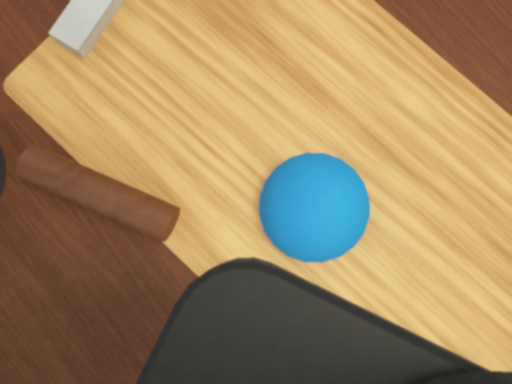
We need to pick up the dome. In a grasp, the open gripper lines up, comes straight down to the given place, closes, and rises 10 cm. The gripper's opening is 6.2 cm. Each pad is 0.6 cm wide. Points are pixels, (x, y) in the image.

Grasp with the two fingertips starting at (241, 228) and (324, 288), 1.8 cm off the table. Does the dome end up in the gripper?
No
